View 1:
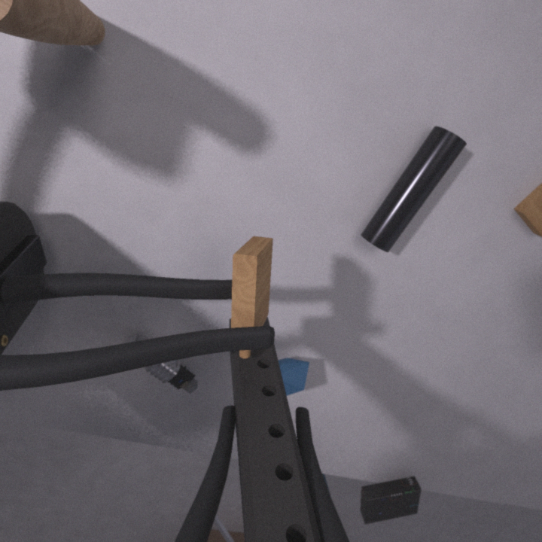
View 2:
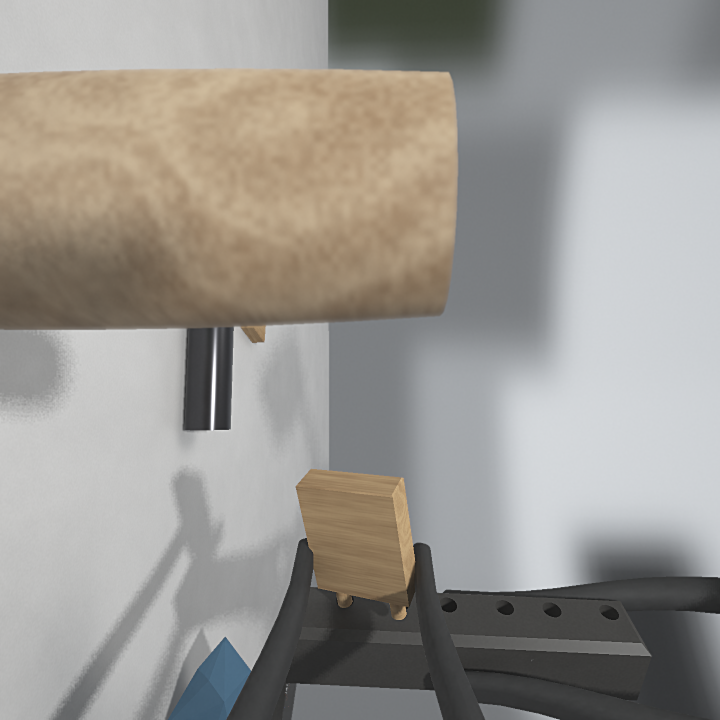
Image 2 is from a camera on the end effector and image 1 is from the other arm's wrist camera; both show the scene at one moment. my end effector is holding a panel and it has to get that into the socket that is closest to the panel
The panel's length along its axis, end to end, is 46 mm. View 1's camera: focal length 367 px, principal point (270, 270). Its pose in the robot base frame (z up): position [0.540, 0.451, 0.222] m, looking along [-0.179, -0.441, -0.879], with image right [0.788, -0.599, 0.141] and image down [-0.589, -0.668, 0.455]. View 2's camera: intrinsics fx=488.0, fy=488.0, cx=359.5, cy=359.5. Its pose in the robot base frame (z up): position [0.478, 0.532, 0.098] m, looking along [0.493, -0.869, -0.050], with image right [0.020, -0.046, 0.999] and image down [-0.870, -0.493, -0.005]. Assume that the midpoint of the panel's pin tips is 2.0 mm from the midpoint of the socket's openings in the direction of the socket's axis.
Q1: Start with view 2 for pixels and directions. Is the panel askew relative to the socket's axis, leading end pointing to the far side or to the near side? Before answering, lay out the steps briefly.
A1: If it were straight, the panel would be seen about 42° from end-on
It's seen about 45° from end-on
Its back end leans 45 - 42 = 3° to the far side, so its leading end points to the near side
Answer: Near side
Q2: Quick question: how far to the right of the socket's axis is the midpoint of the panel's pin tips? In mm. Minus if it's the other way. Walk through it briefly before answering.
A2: Leading end at (371, 609), socket at (373, 601)
Gap along the axis ≈ 2.0 mm
Pushed straight in, it lands at (371, 614)
Its miss has a component of 1.1 px left
Scale that way ≈ 3.2 px/mm
Offset = 1.1 / 3.2 = 0.3 mm
Answer: -0.3
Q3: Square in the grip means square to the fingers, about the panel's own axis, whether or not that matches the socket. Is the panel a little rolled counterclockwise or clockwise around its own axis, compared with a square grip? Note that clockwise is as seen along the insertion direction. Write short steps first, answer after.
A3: Across its leading end, its midline runs from (339, 602) to (406, 616)
Square in the fingers, that would run from (335, 612) to (407, 606)
So it's rolled about 21° clockwise
Answer: Clockwise
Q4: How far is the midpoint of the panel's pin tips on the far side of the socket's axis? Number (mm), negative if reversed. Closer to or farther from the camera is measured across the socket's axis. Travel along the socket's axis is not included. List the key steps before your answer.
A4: View 2: leading end at (371, 609), socket at (373, 601)
View 1: leading end at (250, 345), socket at (261, 349)
Let g be the gap along the axis, d the offset away from view 2's camera, and s the offset to the right in view 2
s ≈ -0.3 mm
In view 2 it looks -2.2 mm out along the axis: 0.68 g + 0.73 d = -2.2
In view 1 it looks -4.9 mm across the axis (right is positive): 0.99 d + 0.13 s = -4.9
Solving: g = 2.0 mm, d = -4.9 mm
Answer: -4.9
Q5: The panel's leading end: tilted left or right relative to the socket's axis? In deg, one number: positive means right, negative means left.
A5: 10
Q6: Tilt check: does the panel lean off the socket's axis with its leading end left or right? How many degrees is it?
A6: 10 deg right
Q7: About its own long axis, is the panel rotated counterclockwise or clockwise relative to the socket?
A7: Clockwise
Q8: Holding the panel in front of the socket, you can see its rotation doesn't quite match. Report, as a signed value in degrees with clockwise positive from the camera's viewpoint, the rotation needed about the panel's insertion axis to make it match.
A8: -21 degrees
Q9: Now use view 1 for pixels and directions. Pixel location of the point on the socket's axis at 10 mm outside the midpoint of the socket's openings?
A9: (262, 331)
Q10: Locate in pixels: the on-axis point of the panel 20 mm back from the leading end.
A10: (252, 304)
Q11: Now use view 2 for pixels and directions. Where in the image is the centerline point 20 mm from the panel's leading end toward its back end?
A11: (362, 556)
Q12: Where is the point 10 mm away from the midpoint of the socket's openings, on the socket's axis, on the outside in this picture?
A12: (374, 577)
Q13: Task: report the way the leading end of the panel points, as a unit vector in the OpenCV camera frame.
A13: [0.15, 0.94, 0.31]
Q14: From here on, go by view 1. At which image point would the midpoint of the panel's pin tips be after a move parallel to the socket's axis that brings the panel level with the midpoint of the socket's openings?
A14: (250, 349)
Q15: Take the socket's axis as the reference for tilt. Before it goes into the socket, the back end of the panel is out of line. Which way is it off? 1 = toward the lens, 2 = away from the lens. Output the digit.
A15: 2
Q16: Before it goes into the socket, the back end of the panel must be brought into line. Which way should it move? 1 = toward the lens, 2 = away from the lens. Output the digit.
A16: 1
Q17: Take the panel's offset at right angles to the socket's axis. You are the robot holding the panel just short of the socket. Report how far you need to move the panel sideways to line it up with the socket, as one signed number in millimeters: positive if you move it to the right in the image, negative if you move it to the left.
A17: +4.9 mm
